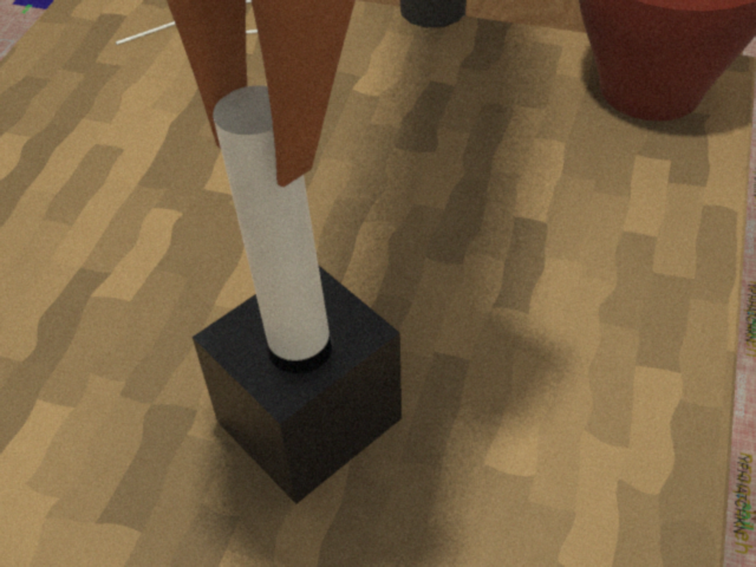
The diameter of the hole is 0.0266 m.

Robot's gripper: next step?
It's lined up and straight, so slide it straight in.
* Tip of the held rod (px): (298, 335)
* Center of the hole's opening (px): (300, 346)
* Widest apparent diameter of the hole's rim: 62 px
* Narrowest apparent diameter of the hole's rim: 49 px
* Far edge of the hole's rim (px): (296, 322)
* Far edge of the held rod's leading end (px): (294, 312)
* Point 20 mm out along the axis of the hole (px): (295, 317)
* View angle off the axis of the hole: 37.1°
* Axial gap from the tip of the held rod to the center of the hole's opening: 8.1 mm
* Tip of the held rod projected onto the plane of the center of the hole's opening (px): (299, 347)
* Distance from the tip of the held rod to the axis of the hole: 0.2 mm
